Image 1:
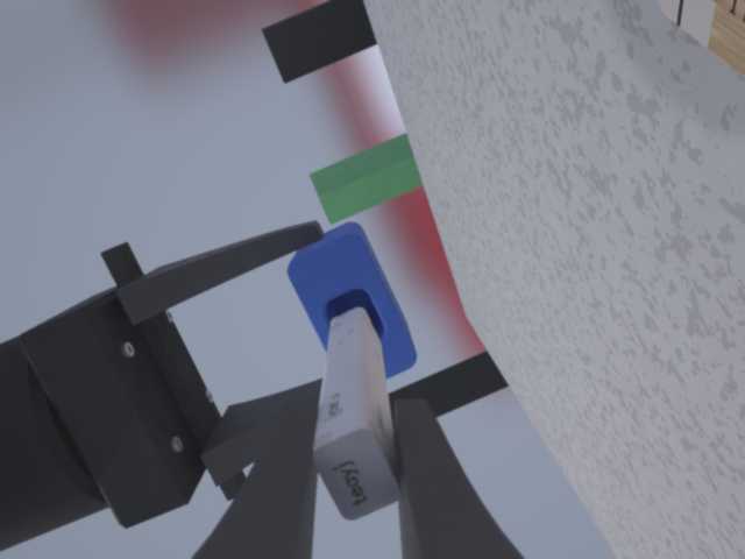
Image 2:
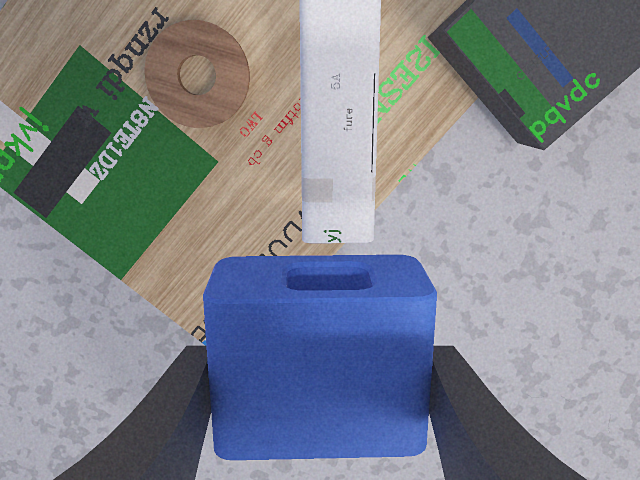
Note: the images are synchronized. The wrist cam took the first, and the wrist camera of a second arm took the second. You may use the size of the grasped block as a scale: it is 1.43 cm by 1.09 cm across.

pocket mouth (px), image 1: (355, 320)
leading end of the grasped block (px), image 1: (356, 334)
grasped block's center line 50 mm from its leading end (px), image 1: (356, 394)
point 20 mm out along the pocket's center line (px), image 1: (355, 338)
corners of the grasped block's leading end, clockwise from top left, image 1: (328, 320), (362, 304), (383, 347), (349, 363)
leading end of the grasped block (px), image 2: (337, 234)
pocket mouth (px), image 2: (328, 274)
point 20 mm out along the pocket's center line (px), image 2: (329, 182)
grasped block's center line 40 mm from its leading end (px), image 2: (338, 27)
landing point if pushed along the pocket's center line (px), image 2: (336, 275)
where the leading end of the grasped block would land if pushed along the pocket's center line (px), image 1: (356, 326)
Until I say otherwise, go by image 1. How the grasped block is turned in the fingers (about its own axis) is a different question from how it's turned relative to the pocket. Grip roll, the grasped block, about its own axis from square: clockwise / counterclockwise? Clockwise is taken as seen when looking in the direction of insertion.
counterclockwise
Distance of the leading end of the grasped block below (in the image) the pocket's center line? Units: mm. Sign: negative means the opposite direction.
1.7
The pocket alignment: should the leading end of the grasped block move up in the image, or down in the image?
up
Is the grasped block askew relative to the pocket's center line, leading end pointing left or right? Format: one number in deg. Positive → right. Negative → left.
0
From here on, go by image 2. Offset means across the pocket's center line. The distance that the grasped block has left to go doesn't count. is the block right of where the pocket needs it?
yes
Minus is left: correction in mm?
-1.7 mm
